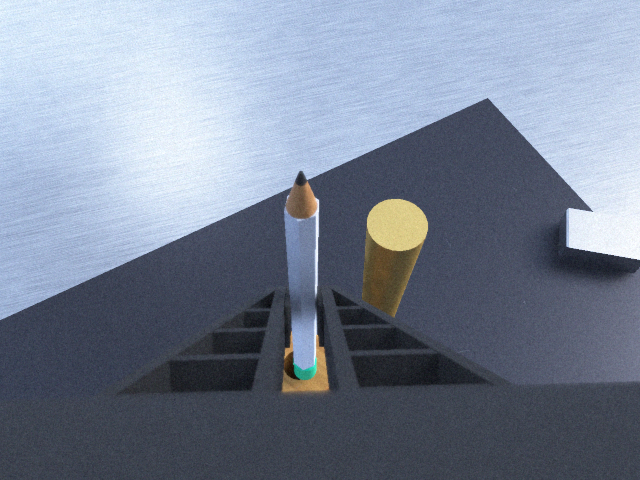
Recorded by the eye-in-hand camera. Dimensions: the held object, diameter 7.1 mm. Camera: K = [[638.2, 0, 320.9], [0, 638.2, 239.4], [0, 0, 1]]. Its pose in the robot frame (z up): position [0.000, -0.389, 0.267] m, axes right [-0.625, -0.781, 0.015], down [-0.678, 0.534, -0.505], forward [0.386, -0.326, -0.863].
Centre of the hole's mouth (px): (298, 364)
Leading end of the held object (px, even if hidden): (305, 370)
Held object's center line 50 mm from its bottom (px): (303, 305)
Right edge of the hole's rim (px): (314, 364)
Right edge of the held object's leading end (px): (313, 370)
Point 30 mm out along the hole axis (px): (297, 329)
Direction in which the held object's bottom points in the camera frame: [-0.01, 0.51, 0.86]
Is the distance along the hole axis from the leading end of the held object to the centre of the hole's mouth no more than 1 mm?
Yes
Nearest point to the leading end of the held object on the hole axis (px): (298, 364)
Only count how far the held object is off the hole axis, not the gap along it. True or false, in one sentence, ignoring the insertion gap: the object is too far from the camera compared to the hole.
False, it is not too far from the camera.
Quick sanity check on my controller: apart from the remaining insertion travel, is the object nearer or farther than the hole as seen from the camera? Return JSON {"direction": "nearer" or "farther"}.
{"direction": "nearer"}
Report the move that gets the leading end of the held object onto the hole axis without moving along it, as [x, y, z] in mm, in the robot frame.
[2.8, 0.4, 0.0]
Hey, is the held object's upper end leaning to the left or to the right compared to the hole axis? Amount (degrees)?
0°
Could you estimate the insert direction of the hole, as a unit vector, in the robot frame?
[0.00, 0.00, -1.00]
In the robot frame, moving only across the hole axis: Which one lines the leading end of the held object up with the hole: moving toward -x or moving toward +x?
+x
